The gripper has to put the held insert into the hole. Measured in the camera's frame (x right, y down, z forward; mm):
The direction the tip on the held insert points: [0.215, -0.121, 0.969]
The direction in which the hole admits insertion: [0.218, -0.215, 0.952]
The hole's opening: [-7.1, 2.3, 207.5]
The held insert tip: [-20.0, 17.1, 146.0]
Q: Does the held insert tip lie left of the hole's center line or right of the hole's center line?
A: Right
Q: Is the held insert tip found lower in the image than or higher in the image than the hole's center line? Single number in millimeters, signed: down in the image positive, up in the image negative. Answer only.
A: 0.9
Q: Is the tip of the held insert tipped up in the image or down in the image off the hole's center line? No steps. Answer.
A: Down
